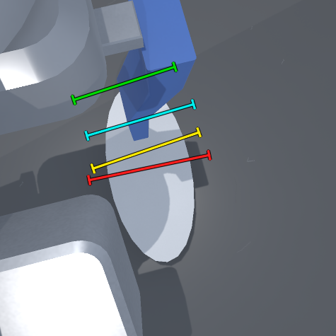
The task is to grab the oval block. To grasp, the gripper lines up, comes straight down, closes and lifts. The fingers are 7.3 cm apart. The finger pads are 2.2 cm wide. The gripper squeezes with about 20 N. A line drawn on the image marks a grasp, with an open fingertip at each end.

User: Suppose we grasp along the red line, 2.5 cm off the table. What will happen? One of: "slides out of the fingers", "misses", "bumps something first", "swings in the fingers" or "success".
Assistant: misses
